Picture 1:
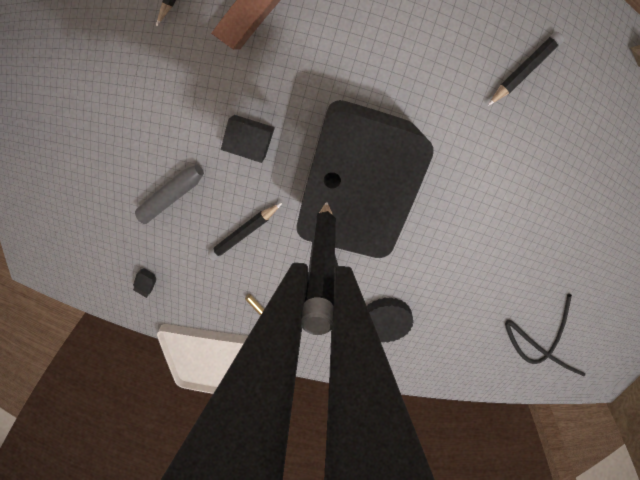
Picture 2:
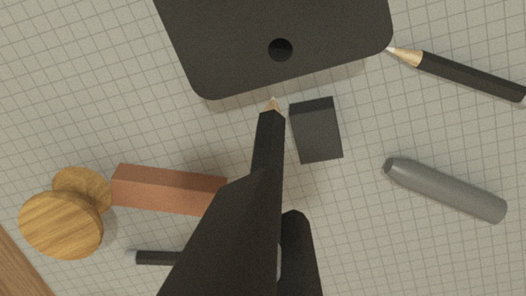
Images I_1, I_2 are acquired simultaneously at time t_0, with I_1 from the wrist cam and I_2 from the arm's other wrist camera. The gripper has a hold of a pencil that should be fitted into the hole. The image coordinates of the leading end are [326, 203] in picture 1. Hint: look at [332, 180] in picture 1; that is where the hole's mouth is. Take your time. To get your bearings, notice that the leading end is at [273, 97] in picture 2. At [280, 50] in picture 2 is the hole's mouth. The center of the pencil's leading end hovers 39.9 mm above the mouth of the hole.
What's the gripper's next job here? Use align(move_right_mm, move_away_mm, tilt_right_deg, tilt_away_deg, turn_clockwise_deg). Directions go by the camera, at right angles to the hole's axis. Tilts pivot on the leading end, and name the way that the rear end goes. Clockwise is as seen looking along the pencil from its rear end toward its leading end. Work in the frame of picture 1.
align(2.4, 2.9, 0, 0, 0)
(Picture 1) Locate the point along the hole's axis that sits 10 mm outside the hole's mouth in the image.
[331, 186]
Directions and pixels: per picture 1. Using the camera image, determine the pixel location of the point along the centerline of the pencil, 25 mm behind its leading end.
[324, 226]
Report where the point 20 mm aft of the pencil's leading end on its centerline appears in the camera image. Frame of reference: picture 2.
[270, 124]
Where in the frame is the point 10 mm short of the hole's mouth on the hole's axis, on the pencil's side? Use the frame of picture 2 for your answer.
[279, 58]
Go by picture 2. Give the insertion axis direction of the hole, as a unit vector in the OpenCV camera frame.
[0.06, -0.52, 0.85]
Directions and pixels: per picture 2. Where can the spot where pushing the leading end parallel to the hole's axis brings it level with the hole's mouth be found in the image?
[277, 57]
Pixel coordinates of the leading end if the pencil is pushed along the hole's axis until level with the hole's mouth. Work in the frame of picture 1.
[328, 176]
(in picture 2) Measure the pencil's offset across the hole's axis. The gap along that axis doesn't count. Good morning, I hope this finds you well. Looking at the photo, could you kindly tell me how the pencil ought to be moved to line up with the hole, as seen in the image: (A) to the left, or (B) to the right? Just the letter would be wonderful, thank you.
B
